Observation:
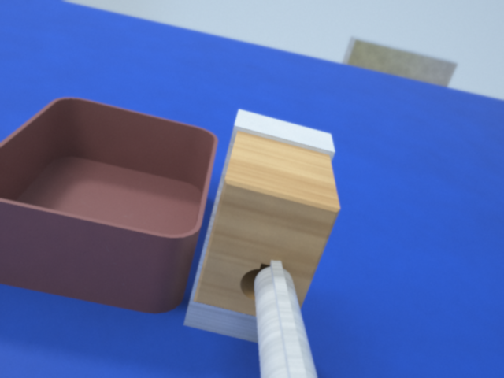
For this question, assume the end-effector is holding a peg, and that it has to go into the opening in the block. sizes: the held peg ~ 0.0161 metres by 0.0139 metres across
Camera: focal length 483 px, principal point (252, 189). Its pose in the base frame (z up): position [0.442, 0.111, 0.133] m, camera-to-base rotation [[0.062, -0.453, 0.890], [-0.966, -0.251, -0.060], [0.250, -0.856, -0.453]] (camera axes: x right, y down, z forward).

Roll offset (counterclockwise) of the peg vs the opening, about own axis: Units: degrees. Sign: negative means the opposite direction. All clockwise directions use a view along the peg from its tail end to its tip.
10
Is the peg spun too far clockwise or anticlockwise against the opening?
anticlockwise
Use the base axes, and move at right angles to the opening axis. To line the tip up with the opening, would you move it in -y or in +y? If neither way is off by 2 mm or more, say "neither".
+y
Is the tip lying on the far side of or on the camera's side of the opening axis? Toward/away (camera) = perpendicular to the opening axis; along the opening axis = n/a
Camera's side
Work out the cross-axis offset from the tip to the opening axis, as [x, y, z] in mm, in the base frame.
[0.0, 4.0, -3.6]
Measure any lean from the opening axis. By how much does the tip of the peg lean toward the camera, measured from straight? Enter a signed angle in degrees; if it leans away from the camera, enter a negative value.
-13°
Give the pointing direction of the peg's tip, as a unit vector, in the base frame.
[0.97, 0.03, -0.24]
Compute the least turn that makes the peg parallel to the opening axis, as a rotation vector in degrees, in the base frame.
[0, -14, -2]
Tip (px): (273, 284)
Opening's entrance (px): (260, 285)
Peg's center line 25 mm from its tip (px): (279, 320)
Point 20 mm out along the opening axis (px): (257, 324)
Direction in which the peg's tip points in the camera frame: [-0.03, -0.25, 0.97]
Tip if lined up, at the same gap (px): (260, 289)
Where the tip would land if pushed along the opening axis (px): (273, 280)
